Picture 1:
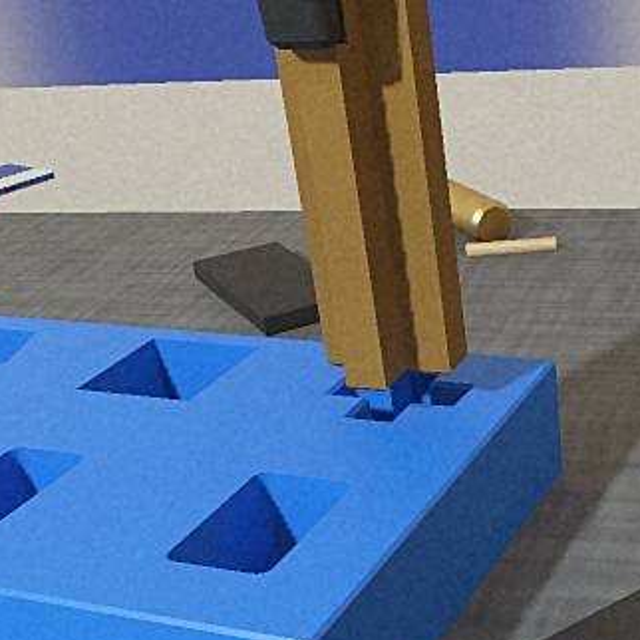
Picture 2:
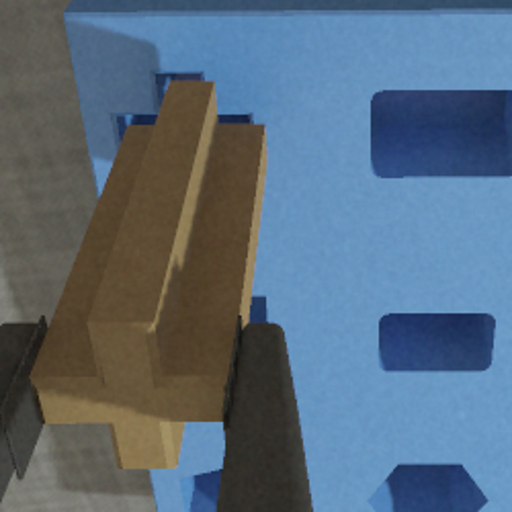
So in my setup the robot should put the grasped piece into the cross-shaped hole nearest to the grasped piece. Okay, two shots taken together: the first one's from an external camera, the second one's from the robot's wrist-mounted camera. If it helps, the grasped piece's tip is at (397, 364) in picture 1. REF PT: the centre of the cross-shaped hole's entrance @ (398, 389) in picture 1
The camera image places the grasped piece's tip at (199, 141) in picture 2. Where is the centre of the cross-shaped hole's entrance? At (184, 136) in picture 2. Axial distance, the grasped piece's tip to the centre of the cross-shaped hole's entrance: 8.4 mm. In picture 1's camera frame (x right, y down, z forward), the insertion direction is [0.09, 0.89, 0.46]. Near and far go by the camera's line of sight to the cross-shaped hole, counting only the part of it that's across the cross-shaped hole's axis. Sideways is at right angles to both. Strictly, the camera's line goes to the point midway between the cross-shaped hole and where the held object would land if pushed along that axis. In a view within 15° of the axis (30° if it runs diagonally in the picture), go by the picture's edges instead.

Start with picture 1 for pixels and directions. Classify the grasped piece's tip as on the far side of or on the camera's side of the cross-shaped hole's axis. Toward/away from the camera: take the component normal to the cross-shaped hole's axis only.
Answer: Camera's side
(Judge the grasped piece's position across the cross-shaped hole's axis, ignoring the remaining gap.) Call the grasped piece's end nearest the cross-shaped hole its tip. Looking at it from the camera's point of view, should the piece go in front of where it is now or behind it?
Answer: behind
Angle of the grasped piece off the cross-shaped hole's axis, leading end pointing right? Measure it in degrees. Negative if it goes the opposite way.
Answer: 1
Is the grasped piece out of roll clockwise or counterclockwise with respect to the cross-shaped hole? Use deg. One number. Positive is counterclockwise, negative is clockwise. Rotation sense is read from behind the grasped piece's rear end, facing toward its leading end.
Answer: 0
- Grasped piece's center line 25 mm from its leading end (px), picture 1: (382, 252)
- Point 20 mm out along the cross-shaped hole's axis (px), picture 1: (388, 303)
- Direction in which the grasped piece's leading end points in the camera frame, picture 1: [0.10, 0.88, 0.47]
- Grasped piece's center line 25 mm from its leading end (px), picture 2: (184, 201)
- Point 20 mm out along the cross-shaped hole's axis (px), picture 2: (169, 180)
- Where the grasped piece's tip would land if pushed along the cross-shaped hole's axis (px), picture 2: (204, 123)
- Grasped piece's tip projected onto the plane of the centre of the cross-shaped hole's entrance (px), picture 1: (402, 399)
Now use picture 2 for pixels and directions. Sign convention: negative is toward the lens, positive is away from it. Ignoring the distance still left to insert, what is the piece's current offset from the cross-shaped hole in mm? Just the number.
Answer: -4.7
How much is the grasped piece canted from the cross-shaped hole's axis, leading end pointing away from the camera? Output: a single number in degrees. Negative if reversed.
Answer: 0
